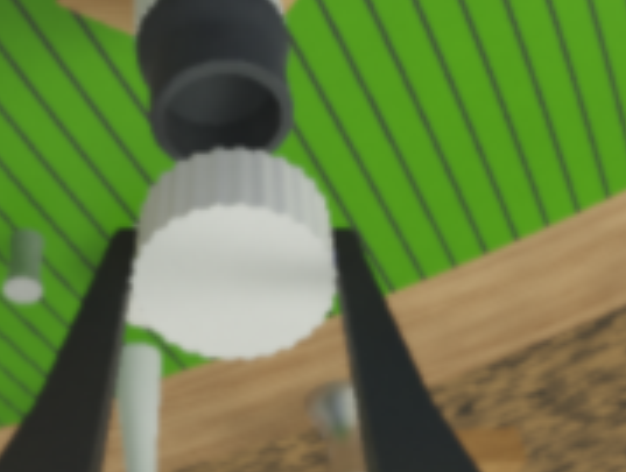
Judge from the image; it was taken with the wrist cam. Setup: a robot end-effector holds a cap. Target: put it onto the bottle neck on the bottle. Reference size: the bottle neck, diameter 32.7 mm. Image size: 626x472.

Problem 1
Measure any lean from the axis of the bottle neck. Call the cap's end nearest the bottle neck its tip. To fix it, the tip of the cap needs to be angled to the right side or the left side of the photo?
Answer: It needs to be angled to the left side.

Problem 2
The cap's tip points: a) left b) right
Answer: b

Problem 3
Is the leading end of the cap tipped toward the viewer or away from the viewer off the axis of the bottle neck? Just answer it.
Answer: Away

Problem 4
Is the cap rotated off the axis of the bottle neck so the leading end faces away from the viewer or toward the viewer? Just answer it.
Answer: Away

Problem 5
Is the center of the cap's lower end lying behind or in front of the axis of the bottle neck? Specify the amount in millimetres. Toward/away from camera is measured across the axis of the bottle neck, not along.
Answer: Behind, 1 mm

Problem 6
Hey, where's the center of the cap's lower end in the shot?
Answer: (234, 227)

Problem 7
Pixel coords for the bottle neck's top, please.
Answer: (222, 121)

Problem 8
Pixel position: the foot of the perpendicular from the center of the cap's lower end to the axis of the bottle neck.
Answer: (236, 223)

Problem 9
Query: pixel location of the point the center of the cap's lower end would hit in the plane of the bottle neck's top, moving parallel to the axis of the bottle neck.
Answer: (220, 124)
